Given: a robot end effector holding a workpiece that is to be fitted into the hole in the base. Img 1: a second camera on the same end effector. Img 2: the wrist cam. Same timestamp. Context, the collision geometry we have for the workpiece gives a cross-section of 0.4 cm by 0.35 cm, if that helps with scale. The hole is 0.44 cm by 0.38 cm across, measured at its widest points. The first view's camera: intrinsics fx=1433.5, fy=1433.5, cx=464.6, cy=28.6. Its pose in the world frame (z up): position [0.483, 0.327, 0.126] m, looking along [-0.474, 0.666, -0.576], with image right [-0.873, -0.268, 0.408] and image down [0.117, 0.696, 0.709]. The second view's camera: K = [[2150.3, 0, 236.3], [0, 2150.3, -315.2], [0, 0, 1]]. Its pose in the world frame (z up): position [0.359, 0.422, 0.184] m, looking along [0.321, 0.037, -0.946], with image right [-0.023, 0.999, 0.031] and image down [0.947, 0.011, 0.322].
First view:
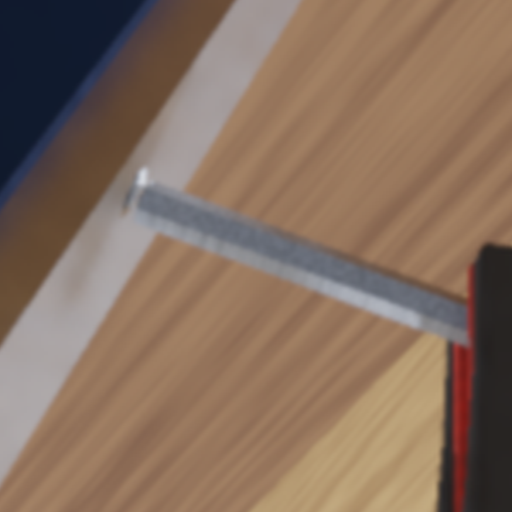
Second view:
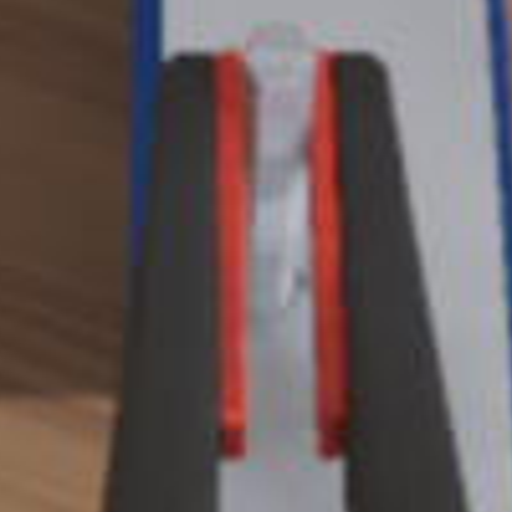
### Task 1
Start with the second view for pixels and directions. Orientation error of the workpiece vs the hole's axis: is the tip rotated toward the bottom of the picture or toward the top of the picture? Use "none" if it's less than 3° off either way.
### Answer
none

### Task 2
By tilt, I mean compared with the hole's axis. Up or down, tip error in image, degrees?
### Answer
Down 2°

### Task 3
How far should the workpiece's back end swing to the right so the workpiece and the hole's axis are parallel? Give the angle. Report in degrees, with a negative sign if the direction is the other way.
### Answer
2

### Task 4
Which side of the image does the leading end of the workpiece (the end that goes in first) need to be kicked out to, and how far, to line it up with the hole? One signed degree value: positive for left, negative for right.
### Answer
2°

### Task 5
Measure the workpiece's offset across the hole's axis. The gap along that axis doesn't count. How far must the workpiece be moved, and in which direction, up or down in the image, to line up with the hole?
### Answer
1.0 mm up

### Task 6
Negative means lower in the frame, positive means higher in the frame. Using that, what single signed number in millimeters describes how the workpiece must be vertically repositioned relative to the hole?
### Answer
+1.0 mm

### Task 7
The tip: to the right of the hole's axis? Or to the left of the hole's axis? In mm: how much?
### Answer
0.5 mm left
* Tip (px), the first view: (141,201)
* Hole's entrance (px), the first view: (134,192)
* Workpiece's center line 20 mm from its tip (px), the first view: (353,279)
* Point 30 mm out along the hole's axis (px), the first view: (443,324)
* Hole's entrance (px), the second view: (271,282)
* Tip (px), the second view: (265,291)
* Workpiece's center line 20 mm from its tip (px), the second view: (269,205)
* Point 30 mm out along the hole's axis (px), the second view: (297,159)
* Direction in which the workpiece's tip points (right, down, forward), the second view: [0.00, 0.52, 0.86]
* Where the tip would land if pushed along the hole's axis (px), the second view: (264,295)
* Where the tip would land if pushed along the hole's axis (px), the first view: (130,196)

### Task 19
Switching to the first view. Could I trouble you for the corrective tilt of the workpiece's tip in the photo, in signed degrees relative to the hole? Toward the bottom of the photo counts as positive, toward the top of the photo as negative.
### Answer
-3°

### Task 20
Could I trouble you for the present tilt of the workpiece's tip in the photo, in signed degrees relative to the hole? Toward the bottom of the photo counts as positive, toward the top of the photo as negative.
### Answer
+3°
